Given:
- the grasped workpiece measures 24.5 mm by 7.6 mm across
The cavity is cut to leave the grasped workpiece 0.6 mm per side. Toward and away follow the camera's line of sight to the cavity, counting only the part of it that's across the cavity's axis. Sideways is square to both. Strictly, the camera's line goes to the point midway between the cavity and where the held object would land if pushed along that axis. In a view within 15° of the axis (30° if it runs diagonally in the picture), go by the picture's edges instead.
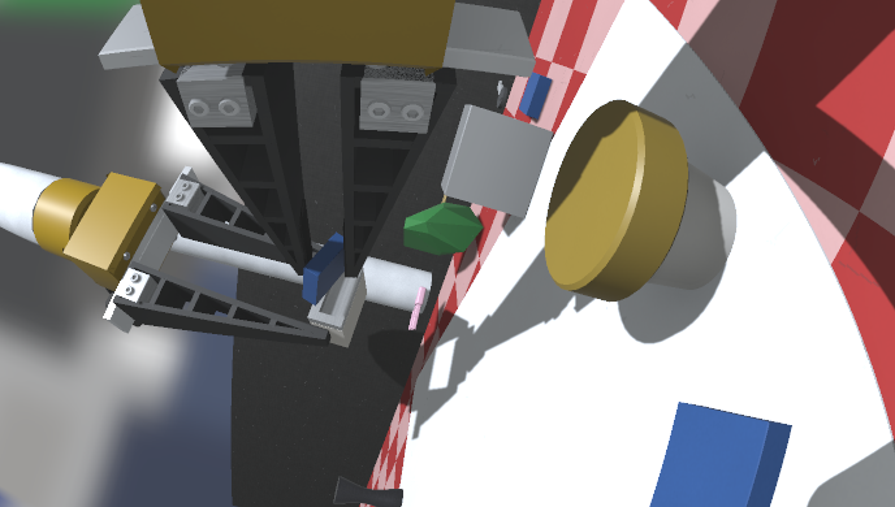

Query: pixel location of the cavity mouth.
[335, 291]
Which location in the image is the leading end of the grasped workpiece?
[323, 284]
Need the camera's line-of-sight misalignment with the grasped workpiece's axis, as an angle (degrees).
32 degrees
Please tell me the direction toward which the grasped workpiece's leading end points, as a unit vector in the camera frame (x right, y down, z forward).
[-0.21, 0.54, 0.82]
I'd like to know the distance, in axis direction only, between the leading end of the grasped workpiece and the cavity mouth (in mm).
12 mm
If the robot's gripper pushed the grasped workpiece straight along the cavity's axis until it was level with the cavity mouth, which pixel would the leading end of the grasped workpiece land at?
[327, 294]
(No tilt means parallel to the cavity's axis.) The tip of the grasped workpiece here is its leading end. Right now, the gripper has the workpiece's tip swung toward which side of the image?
Left
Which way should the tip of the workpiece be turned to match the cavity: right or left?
Right
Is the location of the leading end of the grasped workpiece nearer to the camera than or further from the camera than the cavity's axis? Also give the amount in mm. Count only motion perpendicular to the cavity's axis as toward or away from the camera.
0 mm
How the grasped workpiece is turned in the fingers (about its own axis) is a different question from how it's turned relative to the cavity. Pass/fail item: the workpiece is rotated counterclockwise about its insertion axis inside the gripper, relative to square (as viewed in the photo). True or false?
False
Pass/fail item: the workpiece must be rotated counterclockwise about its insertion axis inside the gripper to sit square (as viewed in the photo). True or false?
True
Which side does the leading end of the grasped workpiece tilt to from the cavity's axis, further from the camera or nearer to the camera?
nearer
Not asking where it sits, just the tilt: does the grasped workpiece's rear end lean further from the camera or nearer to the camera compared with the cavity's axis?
further
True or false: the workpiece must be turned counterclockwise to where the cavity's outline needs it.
True
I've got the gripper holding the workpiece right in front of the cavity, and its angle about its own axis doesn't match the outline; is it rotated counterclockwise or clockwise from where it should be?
It's rotated 14° clockwise from where it should be.
